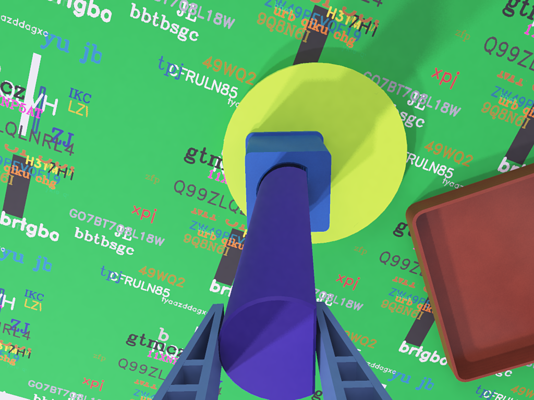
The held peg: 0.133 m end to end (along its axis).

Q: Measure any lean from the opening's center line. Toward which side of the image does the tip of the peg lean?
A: Right
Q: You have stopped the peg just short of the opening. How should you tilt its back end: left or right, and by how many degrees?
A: Right, 3.8°
